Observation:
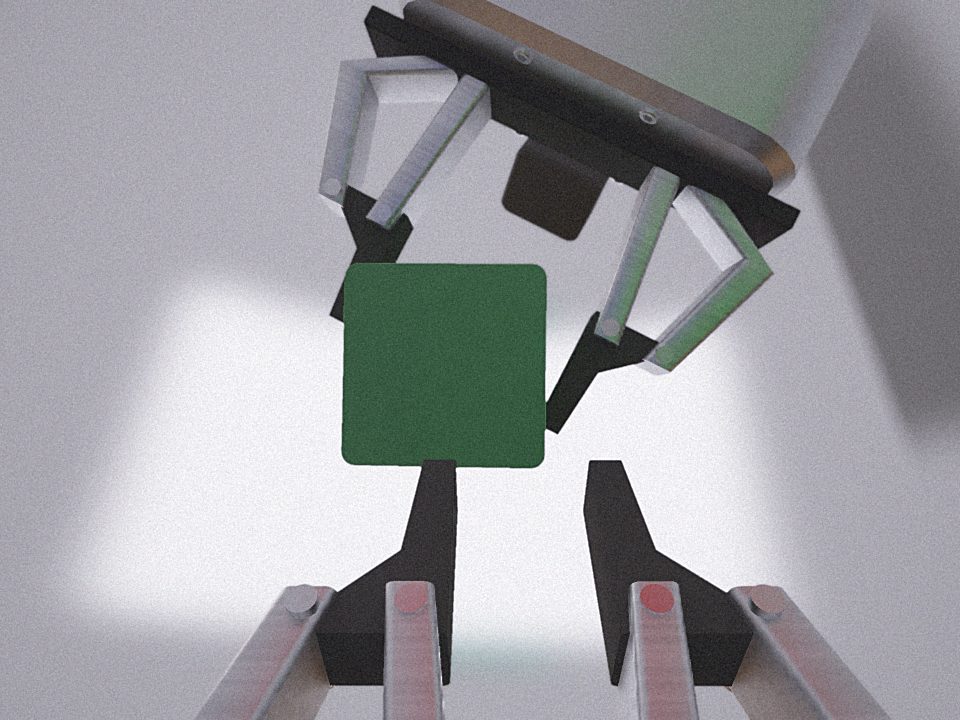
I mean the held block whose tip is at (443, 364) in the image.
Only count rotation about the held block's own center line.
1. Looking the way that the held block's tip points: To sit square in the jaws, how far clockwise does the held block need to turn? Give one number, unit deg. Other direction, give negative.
-27
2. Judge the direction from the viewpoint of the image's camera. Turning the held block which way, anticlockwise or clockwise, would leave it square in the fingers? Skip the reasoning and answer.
Clockwise
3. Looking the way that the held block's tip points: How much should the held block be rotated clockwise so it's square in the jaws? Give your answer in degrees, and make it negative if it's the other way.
-27
